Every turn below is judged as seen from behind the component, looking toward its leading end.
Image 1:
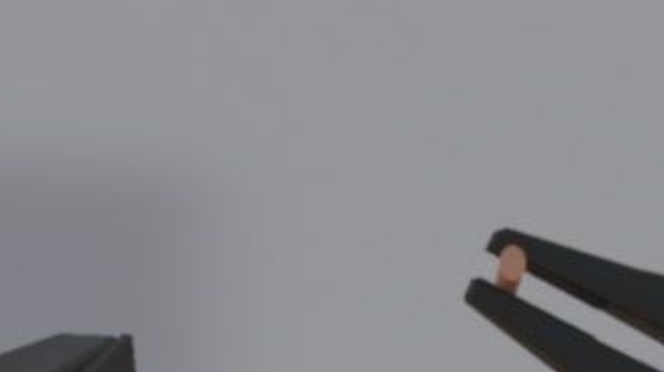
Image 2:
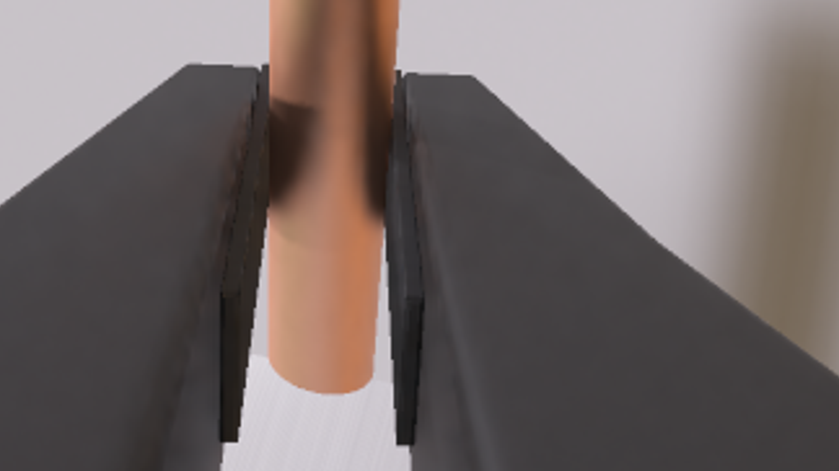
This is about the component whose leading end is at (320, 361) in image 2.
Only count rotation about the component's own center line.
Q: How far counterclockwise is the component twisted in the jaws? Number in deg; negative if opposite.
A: -25

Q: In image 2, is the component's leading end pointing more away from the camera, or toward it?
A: Away
